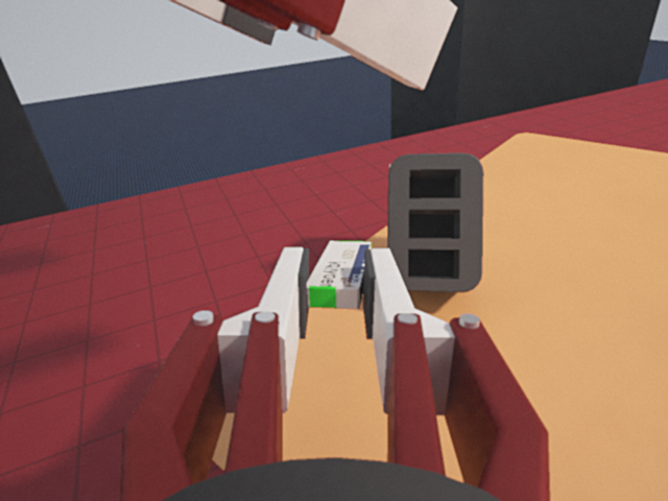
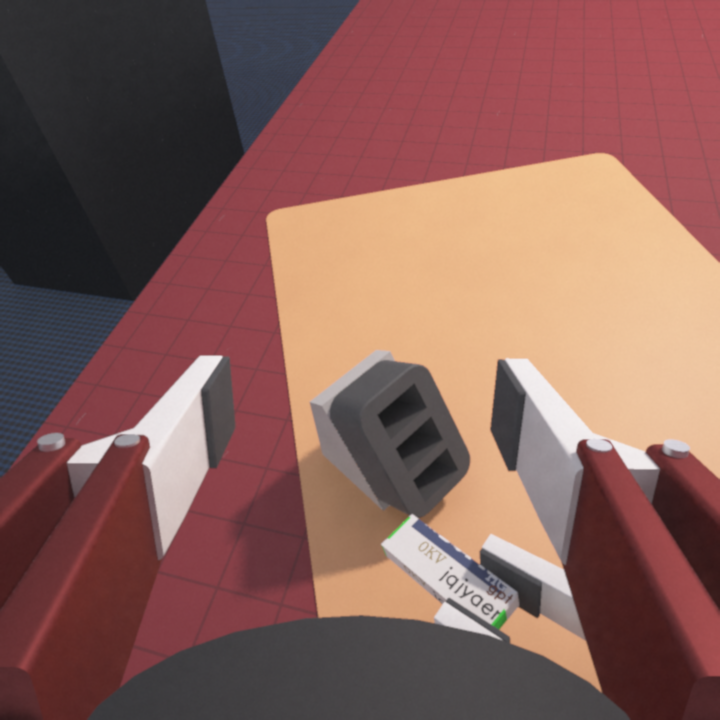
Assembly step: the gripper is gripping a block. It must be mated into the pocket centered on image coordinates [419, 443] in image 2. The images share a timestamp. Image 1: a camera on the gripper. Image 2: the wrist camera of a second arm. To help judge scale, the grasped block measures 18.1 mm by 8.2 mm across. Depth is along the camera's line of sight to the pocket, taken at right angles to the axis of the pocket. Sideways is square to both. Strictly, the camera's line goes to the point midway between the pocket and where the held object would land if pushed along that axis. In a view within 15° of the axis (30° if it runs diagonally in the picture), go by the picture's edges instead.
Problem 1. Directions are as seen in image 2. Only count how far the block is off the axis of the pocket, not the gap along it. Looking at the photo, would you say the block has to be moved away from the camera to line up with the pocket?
Yes
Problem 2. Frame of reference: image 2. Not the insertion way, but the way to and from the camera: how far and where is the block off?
7.5 mm too close to the camera
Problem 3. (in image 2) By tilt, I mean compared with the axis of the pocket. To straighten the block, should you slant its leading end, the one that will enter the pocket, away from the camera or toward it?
away
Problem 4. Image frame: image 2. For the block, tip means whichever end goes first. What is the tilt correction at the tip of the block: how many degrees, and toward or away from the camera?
16° away from the camera
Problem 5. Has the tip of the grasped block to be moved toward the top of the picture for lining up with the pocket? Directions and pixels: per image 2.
yes
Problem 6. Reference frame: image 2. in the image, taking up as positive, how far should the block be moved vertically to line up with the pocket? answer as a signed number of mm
+39.1 mm
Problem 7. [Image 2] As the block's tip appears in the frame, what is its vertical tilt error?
Tip tilted up
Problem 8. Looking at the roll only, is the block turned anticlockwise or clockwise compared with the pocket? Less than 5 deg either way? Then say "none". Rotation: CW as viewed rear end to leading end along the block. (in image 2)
none
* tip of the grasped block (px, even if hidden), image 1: x=350, y=249
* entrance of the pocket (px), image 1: x=434, y=223
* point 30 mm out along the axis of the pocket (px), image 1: x=439, y=218
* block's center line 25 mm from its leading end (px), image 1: x=343, y=269
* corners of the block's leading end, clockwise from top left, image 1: x=332, y=242, x=369, y=243, x=369, y=257, x=332, y=256
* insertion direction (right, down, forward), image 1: [0.16, 0.01, 0.99]
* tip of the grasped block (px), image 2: x=397, y=533
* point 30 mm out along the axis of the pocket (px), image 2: x=465, y=458
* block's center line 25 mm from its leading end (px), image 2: x=443, y=570
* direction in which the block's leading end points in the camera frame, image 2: [-0.65, -0.34, 0.69]
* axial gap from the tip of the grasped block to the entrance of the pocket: 17.6 mm
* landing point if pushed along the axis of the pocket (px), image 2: x=374, y=520
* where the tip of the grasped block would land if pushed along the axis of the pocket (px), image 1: x=355, y=250
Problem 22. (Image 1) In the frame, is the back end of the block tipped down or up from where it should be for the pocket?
down
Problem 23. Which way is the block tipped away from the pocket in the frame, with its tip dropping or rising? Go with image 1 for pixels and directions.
rising
